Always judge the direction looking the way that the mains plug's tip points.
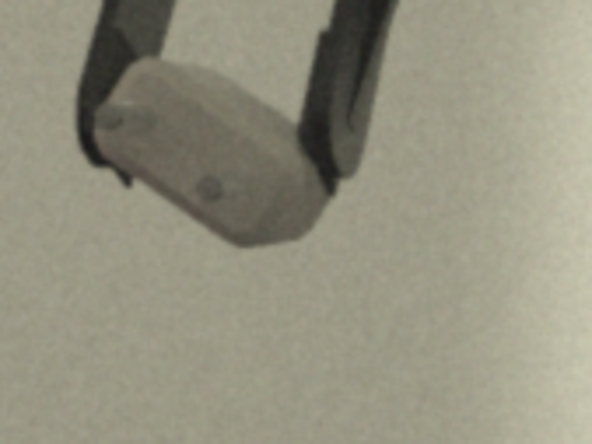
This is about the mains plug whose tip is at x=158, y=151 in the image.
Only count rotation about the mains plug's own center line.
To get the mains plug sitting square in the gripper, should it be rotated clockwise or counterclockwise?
clockwise

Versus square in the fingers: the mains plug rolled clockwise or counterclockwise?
counterclockwise
